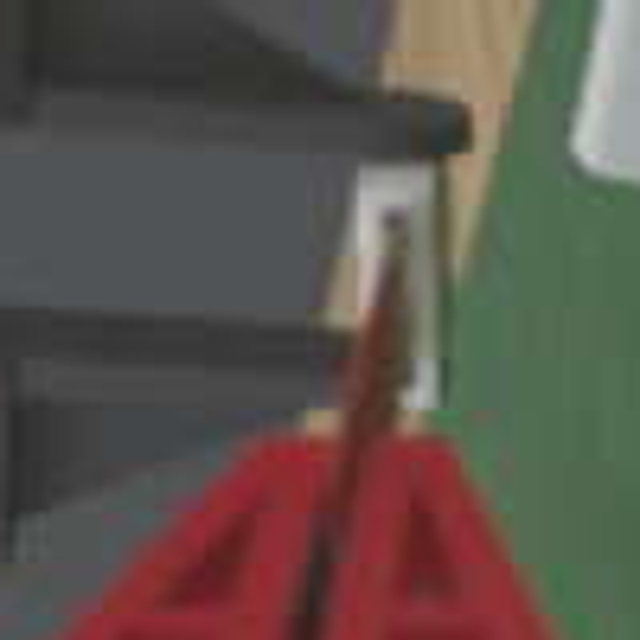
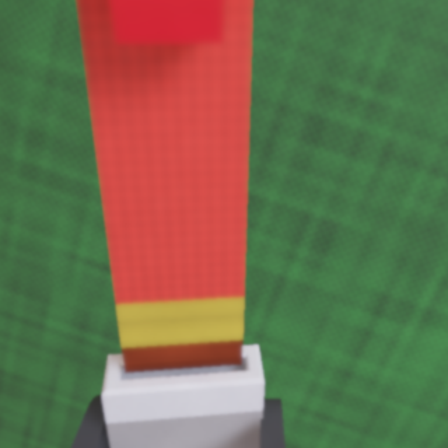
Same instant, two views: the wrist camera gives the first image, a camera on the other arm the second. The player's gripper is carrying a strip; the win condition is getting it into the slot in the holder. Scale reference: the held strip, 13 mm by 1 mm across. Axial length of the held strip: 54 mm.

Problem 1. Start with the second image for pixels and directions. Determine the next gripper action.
It's lined up and straight, so guide it straight in.
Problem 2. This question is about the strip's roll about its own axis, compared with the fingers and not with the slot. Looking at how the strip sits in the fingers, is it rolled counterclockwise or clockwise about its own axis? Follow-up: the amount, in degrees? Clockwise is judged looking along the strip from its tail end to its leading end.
0°
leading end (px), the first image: (397, 300)
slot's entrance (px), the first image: (397, 300)
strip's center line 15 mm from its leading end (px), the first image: (383, 364)
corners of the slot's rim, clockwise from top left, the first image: (380, 210), (407, 210), (414, 387), (388, 388)
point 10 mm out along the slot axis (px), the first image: (388, 341)
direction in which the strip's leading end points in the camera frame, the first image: [-0.01, -0.37, 0.93]
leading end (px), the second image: (184, 365)
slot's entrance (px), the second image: (184, 366)
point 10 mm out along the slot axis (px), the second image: (181, 299)
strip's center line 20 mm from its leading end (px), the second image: (177, 218)
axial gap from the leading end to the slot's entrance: 0.1 mm
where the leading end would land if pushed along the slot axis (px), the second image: (184, 366)
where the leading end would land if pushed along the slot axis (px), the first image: (397, 300)
